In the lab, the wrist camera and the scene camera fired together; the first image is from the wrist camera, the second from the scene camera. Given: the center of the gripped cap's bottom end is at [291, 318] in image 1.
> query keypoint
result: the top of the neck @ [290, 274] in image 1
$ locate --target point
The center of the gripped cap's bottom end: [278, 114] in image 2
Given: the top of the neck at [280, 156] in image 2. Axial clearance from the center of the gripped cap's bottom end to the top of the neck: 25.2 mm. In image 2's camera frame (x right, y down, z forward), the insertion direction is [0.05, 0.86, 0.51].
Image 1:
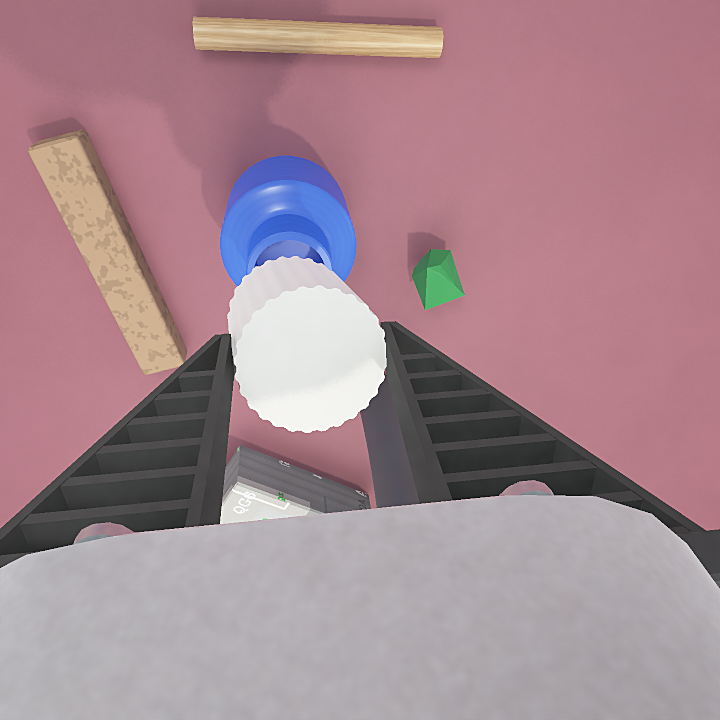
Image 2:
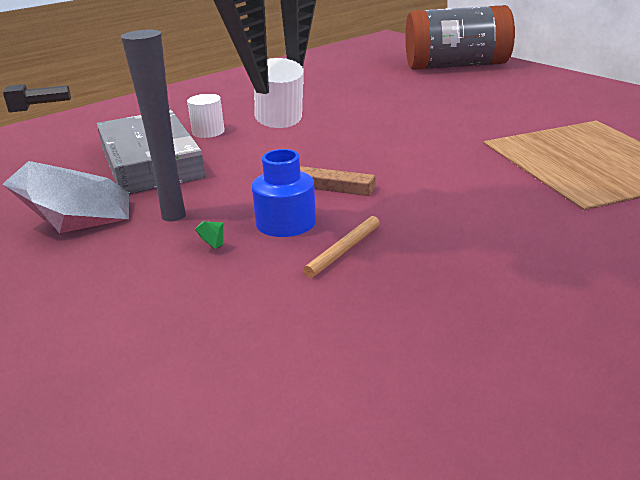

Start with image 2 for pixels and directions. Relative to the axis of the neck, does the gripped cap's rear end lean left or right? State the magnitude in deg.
4 degrees right
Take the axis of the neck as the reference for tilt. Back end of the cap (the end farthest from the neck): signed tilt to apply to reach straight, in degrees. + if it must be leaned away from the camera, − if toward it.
13°
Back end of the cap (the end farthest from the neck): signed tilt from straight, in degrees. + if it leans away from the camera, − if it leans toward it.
-13°
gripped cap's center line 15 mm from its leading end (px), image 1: [302, 339]
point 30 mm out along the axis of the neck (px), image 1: [292, 333]
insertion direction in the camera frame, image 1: [-0.11, -0.53, 0.84]
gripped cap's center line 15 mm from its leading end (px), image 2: [278, 91]
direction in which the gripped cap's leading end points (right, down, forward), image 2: [-0.05, 0.73, 0.68]
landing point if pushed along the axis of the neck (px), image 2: [281, 156]
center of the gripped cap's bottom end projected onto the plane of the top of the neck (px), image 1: [289, 271]
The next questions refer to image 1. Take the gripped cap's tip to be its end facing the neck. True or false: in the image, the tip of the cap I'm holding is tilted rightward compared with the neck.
False
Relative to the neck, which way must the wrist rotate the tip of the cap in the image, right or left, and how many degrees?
Right, 7 degrees
